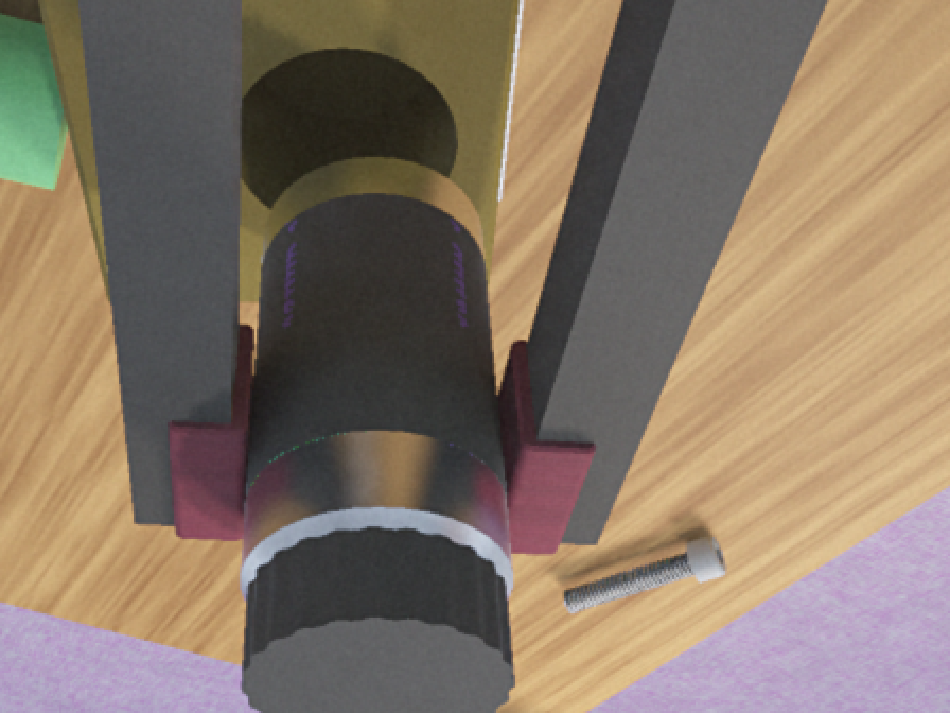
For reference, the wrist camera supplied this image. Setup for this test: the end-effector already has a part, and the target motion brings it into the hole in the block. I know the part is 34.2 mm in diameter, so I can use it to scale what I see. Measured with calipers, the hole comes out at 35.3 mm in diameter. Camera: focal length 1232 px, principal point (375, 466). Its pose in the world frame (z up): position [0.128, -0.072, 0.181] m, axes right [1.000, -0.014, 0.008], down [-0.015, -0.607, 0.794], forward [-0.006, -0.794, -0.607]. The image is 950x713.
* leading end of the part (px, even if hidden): (373, 236)
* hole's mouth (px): (344, 147)
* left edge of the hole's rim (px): (231, 147)
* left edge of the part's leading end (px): (277, 236)
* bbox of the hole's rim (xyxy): [231, 49, 457, 232]
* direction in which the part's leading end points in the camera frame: [-0.01, -0.79, 0.61]
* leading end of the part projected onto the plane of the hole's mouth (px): (372, 195)
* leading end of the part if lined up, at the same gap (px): (344, 188)
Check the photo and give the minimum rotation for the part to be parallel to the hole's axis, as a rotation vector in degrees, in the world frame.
[0, 0, 0]
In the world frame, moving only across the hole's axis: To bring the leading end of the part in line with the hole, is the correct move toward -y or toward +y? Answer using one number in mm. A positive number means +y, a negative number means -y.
10
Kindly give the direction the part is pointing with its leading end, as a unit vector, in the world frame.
[0.00, 0.00, -1.00]
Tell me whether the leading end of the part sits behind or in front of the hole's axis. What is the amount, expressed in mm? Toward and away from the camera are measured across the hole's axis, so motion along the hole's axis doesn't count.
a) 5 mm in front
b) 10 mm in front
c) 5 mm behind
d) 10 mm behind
d
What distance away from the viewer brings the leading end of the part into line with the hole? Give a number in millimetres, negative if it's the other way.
-10
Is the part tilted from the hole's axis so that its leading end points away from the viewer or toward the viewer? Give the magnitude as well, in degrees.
0 deg
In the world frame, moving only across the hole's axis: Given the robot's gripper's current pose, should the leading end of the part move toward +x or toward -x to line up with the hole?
-x
